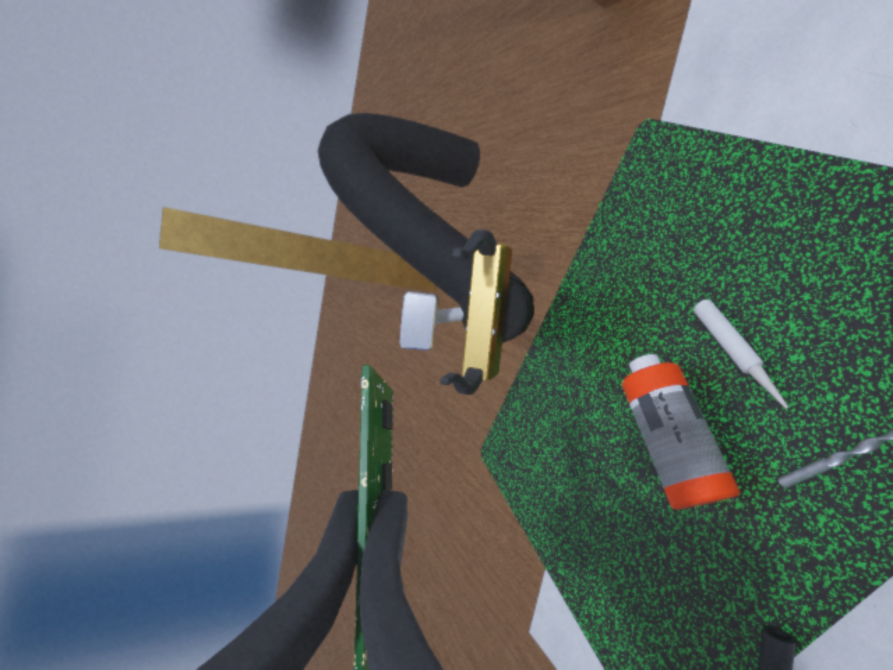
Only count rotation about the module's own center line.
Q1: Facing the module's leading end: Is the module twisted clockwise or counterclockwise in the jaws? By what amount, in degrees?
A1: Clockwise, 2 deg
